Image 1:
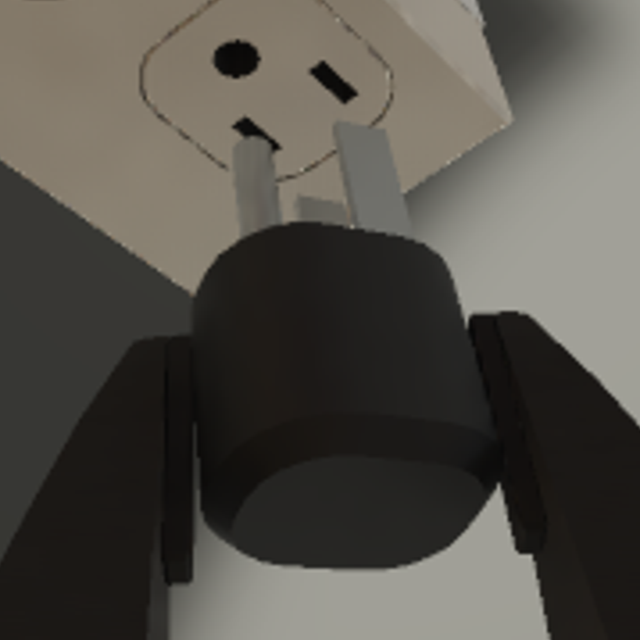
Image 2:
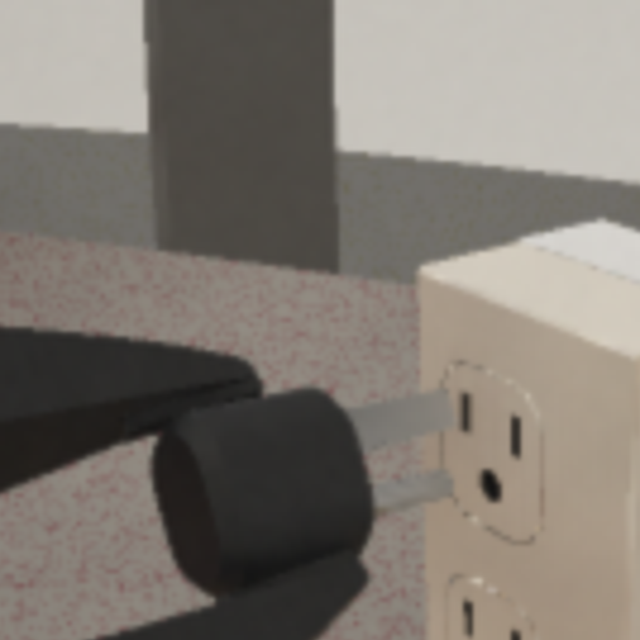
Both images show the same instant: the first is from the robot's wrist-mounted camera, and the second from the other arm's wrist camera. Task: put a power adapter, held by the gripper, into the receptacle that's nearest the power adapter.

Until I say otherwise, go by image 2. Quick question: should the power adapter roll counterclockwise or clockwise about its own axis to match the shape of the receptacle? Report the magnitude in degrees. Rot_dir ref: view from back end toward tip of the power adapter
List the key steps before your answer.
Across its tip, its midline runs from (423, 396) to (451, 496)
Matched to the receptacle, that would run from (439, 397) to (435, 494)
So it's rolled about 29° counterclockwise
So: Clockwise, 29 degrees
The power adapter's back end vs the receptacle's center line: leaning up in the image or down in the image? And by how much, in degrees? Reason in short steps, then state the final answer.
Tip at (437, 446)
30 mm back along its center line: (273, 488)
If it were straight, that would be at (274, 501)
The difference has a component of 12.6 px up in the image
At about 6.83 px/mm, that's 12.6 / 6.83 = 1.8 mm
Its back end leans asin(1.8 / 30) = 3° that way, so its tip points down in the image
So: Up, 3 degrees
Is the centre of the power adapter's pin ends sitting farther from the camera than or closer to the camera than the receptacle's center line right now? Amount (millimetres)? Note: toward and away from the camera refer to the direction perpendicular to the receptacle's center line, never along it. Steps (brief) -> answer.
Image 2: tip at (437, 446), receptacle at (490, 453)
Image 1: tip at (298, 157), receptacle at (268, 86)
Let g be the gap along the axis, d the offset away from image 2's camera, and s the offset downward in image 2
s ≈ -3.7 mm
In image 2 it looks 7.5 mm out along the axis: 0.82 g + 0.57 d + 0.01 s = 7.5
In image 1 it looks 8.6 mm out along the axis: 0.62 g - 0.73 d - 0.3 s = 8.6
Solving: g = 10.3 mm, d = -1.5 mm
So: Closer, 1.5 mm
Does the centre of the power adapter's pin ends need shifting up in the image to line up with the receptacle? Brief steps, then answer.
Tip at (437, 446), receptacle at (490, 453)
Gap along the axis ≈ 10.3 mm
Pushed straight in, it lands at (488, 429)
Its miss has a component of 23.1 px up in the image
Scale that way ≈ 6.17 px/mm
Offset = 23.1 / 6.17 = 3.7 mm
So: No
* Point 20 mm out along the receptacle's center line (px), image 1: (277, 199)
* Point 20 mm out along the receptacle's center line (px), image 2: (389, 488)
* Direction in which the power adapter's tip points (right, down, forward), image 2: [0.72, -0.22, 0.66]
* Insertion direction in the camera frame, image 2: [0.72, -0.29, 0.63]
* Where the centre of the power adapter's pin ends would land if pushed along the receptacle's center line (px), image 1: (292, 103)
